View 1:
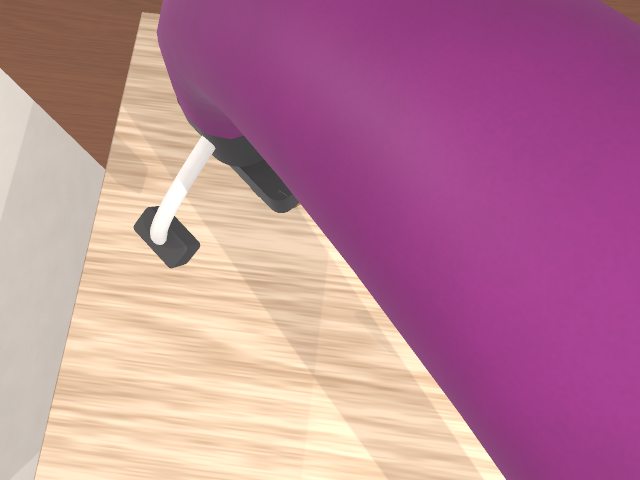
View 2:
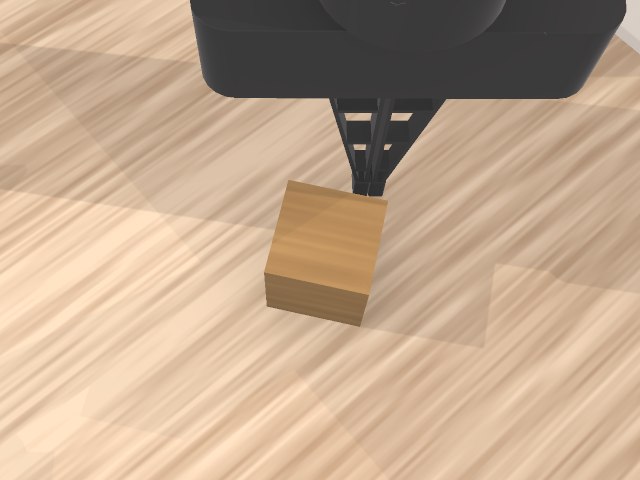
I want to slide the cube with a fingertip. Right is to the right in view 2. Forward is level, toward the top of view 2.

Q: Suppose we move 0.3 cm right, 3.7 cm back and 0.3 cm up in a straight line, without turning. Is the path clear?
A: No.
